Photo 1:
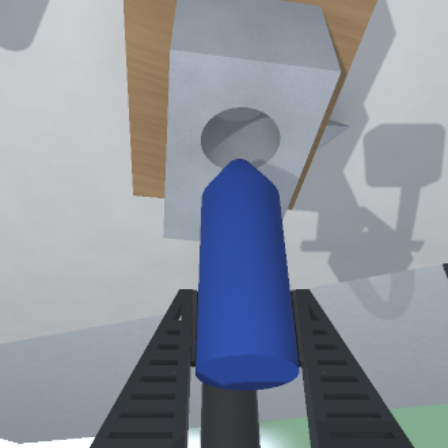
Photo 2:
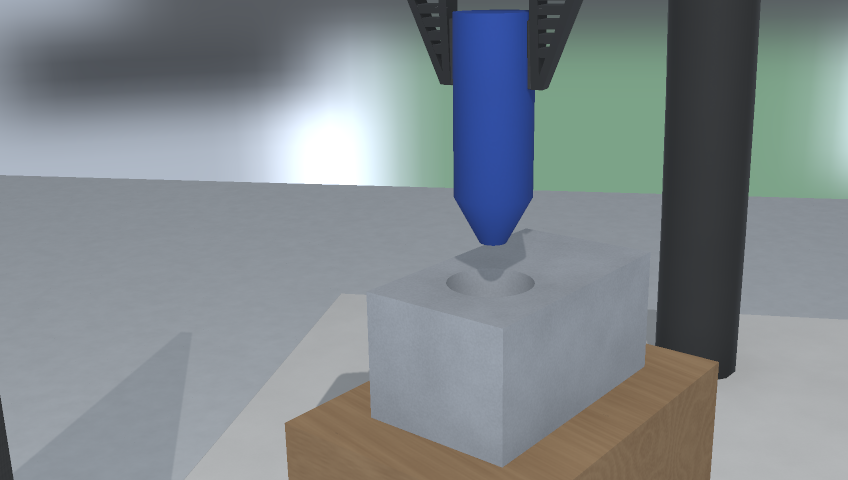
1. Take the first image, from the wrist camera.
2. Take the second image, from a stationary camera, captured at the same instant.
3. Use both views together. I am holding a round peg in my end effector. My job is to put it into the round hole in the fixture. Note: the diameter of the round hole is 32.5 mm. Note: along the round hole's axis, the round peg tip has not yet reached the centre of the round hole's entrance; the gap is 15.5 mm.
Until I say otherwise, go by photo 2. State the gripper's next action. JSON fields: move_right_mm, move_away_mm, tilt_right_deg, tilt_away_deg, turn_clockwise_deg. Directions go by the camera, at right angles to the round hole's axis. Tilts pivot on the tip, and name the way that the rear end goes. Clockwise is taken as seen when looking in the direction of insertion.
{"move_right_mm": -0.9, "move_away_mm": 0.1, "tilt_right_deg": 0, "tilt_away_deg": 0, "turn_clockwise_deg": 0}
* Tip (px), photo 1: (239, 168)
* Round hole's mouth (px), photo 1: (240, 141)
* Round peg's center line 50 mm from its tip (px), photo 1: (243, 278)
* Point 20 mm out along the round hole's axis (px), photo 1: (241, 176)
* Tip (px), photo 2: (493, 241)
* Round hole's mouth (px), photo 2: (490, 282)
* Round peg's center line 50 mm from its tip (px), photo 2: (493, 103)
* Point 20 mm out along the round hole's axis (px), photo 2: (490, 229)
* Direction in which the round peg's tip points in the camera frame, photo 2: [0.01, 0.96, 0.28]
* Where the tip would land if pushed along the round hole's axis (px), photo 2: (492, 282)
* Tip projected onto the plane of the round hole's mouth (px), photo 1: (238, 142)
